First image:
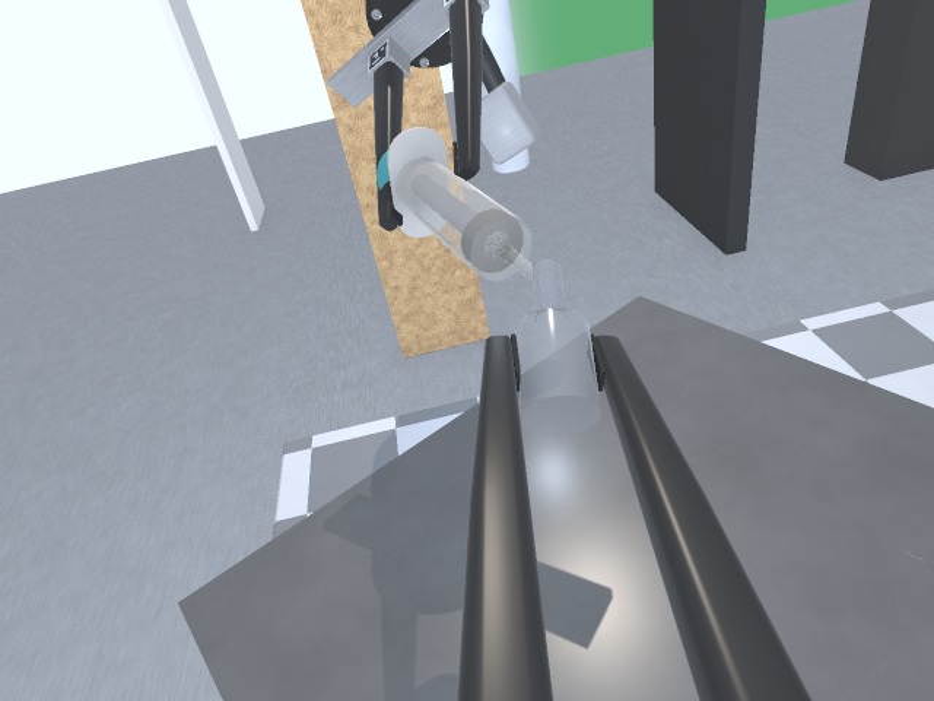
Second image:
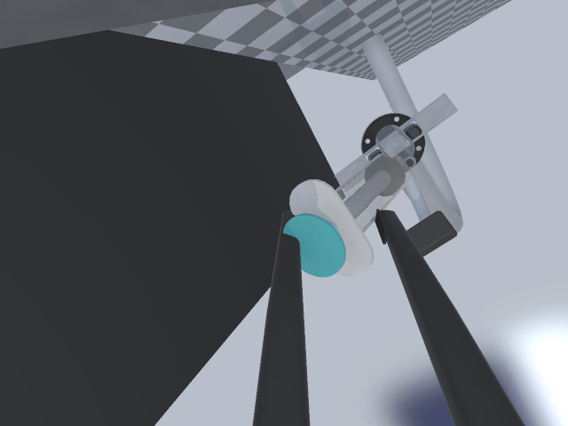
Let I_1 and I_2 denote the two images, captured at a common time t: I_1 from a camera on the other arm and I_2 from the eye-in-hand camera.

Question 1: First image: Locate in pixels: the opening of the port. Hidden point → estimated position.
(546, 267)

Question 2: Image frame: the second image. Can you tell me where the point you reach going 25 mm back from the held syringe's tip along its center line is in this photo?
(386, 174)

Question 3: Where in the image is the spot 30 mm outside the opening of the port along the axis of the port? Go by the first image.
(539, 200)

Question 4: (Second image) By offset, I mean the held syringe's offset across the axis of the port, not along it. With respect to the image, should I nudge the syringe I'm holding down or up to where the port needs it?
down

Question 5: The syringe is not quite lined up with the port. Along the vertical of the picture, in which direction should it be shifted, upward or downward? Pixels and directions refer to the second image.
Downward

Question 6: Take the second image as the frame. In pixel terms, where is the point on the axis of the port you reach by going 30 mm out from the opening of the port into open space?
(424, 182)

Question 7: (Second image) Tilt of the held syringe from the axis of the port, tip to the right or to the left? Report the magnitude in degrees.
32.6 deg right

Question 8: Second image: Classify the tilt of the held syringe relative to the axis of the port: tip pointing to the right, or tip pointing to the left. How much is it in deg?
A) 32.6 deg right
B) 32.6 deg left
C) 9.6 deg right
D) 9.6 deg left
A

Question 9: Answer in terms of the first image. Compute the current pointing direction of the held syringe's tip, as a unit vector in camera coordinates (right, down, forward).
[0.43, 0.49, -0.76]

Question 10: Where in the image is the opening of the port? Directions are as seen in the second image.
(409, 163)

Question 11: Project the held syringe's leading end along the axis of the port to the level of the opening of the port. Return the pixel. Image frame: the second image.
(400, 159)

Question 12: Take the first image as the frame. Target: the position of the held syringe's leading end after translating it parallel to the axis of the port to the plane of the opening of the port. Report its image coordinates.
(535, 280)

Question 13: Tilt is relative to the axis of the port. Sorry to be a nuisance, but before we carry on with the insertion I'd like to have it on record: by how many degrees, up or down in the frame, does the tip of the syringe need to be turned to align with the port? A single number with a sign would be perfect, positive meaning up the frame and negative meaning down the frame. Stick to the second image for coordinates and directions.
-1.7°

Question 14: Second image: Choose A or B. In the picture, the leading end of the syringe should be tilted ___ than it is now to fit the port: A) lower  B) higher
A

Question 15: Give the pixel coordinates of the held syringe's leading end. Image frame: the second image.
(401, 160)

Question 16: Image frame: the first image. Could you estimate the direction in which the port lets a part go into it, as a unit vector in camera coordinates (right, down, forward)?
[0.00, 0.81, -0.58]

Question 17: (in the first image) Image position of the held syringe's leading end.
(534, 275)
